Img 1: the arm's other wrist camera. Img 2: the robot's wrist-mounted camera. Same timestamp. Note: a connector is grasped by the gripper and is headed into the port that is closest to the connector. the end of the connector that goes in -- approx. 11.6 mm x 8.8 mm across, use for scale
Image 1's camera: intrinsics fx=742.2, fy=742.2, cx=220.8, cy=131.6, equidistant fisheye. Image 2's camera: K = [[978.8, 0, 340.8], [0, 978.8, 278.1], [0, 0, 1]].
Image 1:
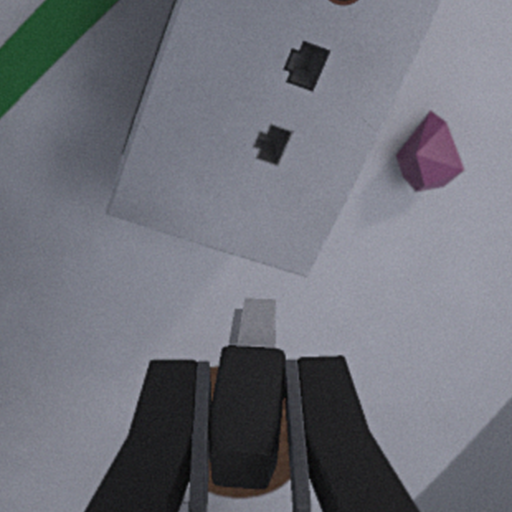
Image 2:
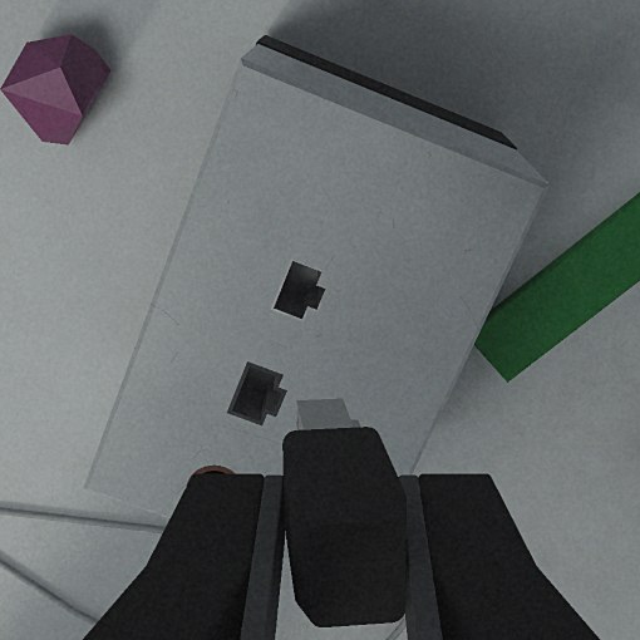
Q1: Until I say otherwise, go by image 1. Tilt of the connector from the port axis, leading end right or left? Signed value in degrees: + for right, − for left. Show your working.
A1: Leading end at (260, 317)
30 mm back along its center line: (245, 428)
If it were straight, that would be at (265, 418)
The difference has a component of 20.8 px left
At about 5.47 px/mm, that's 20.8 / 5.47 = 3.8 mm
Its back end leans asin(3.8 / 30) = 7° that way, so its leading end points right
Answer: 7
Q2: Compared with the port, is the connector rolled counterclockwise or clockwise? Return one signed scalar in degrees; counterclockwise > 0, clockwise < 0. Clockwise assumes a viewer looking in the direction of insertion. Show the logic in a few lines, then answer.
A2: Across its leading end, its midline runs from (240, 316) to (281, 318)
Matched to the port, that would run from (241, 311) to (279, 324)
So it's rolled about 22° counterclockwise
Answer: 22
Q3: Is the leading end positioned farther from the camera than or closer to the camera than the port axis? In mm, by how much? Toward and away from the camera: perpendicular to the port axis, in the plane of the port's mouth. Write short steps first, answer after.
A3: Image 1: leading end at (260, 317), port at (274, 145)
Image 2: leading end at (319, 437), port at (297, 290)
Let g be the gap along the axis, d the offset away from image 1's camera, and s the offset to the right in image 1
s ≈ -6.9 mm
In image 1 it looks 36.4 mm out along the axis: 0.43 g + 0.9 d + 0.03 s = 36.4
In image 2 it looks 20.5 mm out along the axis: 0.31 g - 0.93 d + 0.2 s = 20.5
Solving: g = 79.2 mm, d = 2.9 mm
Answer: 2.9 mm farther
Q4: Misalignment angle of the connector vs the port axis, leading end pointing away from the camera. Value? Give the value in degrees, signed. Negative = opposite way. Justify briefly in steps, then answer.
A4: If it were straight, the connector would be seen about 38° from end-on
It's seen about 44° from end-on
Its back end leans 44 - 38 = 6° farther from the camera, so its leading end points closer to the camera
Answer: -6
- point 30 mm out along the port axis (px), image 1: (279, 192)
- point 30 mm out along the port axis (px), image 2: (290, 338)
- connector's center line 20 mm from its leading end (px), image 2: (335, 495)
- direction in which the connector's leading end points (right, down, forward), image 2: [-0.12, -0.20, 0.97]
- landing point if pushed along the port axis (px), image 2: (327, 275)
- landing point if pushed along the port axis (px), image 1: (252, 155)
